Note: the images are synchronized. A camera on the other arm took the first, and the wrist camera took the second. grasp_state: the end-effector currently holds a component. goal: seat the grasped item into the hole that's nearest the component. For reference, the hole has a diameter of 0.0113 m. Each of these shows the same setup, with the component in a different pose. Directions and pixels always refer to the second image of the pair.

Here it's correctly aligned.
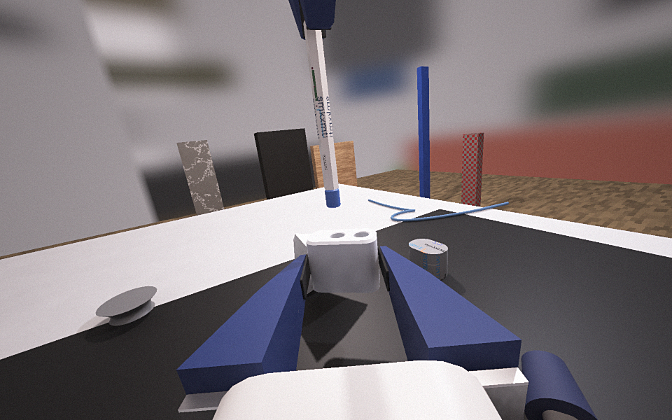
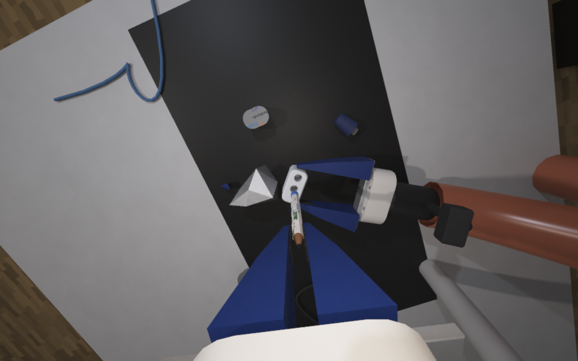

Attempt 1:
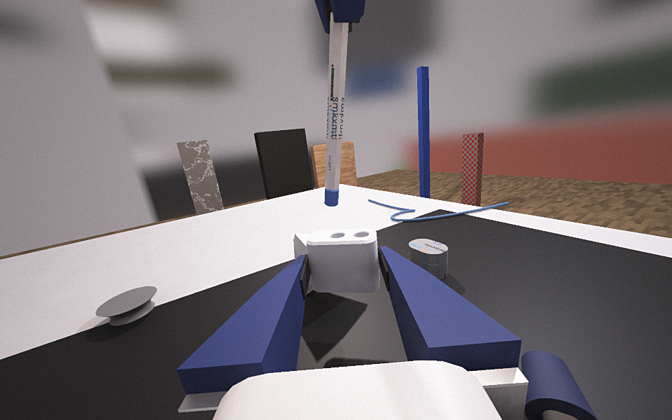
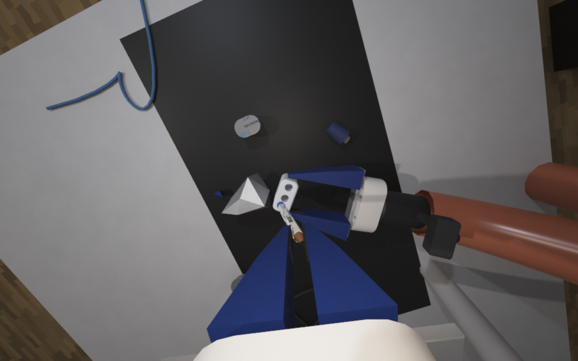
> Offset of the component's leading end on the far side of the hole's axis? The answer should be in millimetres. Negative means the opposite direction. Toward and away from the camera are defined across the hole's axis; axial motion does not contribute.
1.5
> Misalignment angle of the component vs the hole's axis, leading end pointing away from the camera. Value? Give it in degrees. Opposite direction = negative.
9
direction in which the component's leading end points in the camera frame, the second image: [-0.17, -0.12, 0.98]

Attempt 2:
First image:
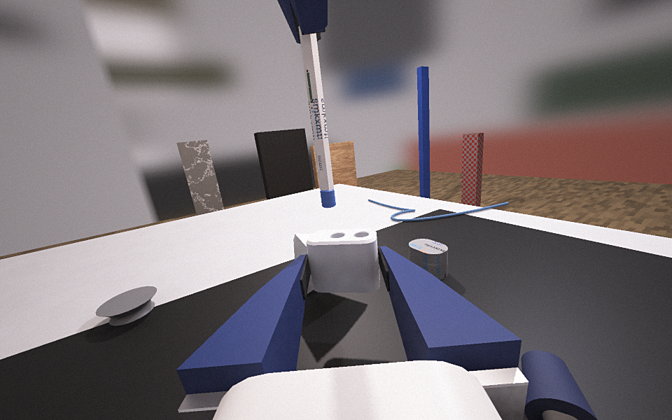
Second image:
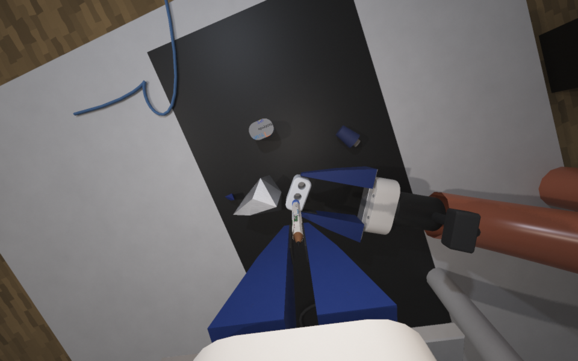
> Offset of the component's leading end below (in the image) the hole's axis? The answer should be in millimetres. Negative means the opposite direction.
3.0
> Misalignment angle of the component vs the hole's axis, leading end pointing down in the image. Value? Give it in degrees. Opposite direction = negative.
0
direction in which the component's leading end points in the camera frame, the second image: [0.02, -0.15, 0.99]

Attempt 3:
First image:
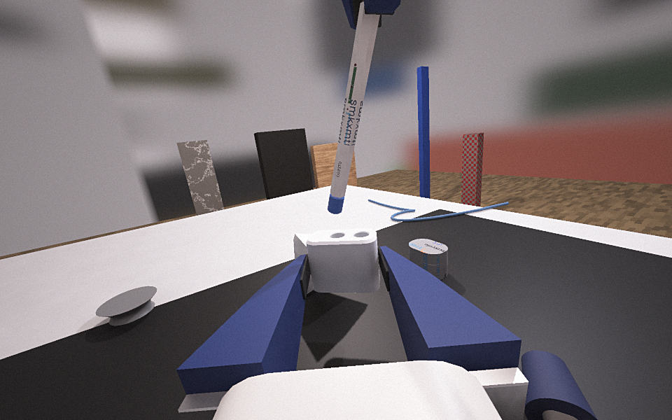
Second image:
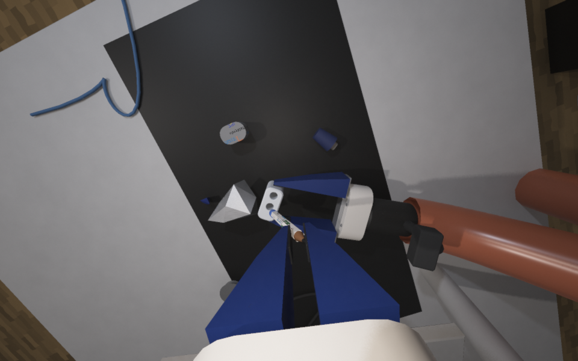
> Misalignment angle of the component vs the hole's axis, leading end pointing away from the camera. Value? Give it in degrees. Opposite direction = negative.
16
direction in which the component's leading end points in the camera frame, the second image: [-0.27, -0.03, 0.96]
